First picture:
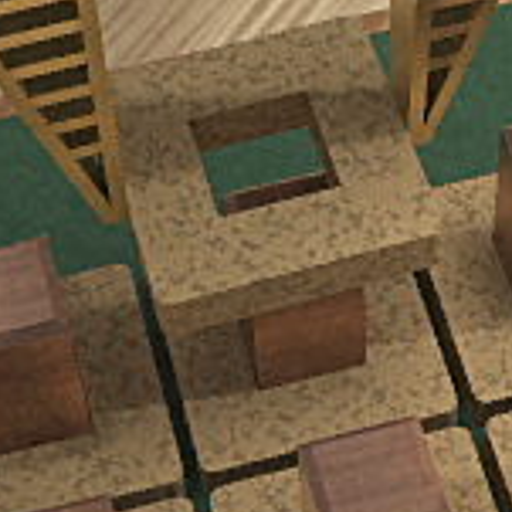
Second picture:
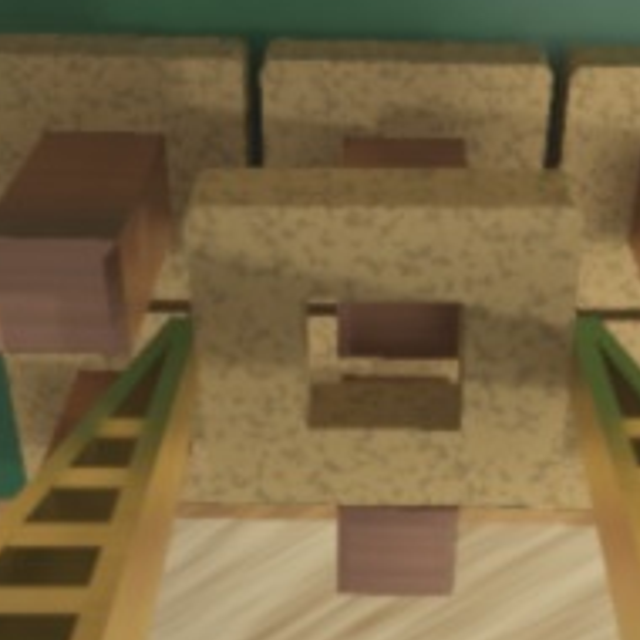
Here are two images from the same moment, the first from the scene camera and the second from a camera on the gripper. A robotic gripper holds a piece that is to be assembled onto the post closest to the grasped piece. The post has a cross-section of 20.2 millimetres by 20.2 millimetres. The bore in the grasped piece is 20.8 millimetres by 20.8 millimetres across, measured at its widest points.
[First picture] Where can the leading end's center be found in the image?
[266, 187]

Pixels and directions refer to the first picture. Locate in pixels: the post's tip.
[291, 220]

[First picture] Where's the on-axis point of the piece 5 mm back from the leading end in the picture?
[265, 170]

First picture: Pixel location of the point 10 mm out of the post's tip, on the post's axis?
[289, 187]

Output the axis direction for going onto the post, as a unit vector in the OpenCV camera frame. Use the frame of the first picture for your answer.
[0.02, 0.58, 0.82]

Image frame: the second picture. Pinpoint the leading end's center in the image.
[384, 322]

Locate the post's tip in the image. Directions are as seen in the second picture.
[406, 312]

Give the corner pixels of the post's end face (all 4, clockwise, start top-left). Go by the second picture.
[351, 264], [466, 266], [459, 358], [350, 356]

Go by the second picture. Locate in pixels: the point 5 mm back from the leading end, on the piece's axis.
[384, 344]

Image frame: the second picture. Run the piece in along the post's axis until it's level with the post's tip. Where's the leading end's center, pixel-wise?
[384, 293]

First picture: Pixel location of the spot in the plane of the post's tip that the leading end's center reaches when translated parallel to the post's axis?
[268, 210]

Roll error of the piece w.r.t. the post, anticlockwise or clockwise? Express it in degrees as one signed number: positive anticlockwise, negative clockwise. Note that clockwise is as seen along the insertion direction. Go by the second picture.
1

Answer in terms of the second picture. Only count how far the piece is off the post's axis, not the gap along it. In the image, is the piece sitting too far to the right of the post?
No

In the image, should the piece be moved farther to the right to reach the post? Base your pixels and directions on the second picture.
Yes

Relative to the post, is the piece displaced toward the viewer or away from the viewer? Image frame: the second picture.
Toward the viewer

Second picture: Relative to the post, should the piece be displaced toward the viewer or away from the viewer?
Away from the viewer

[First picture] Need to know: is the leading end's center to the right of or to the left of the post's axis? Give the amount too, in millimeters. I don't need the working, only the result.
3.9 mm left

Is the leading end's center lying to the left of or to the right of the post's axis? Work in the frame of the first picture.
left
